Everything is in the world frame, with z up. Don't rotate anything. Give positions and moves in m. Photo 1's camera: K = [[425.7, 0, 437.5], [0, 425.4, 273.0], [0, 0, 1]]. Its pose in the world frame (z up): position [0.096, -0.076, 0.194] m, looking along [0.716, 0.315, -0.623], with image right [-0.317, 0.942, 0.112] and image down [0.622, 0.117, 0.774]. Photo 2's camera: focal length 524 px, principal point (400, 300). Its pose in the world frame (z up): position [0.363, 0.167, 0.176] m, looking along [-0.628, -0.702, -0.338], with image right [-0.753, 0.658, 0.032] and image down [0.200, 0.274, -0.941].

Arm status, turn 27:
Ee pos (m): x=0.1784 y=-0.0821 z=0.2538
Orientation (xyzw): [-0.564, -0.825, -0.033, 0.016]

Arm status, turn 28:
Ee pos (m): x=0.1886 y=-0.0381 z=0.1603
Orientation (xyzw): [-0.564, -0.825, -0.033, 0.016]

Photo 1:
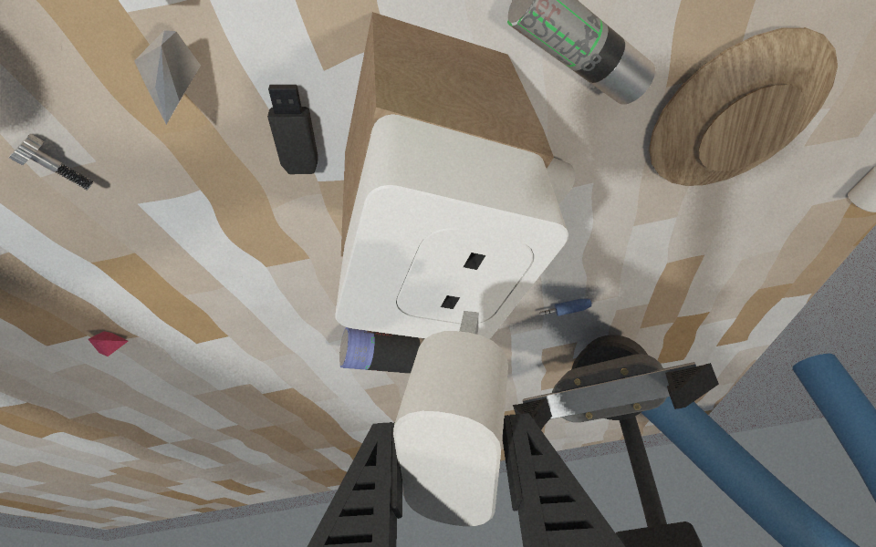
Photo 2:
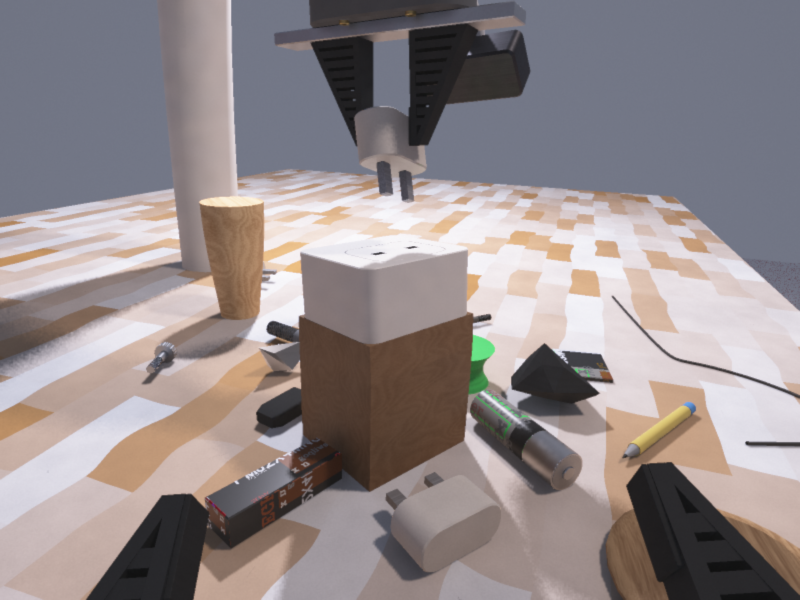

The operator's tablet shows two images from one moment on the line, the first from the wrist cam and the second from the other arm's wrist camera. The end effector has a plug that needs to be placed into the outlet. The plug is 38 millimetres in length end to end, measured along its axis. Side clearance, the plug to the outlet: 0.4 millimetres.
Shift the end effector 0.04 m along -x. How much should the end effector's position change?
x=-0.0400 y=0.0000 z=0.0000
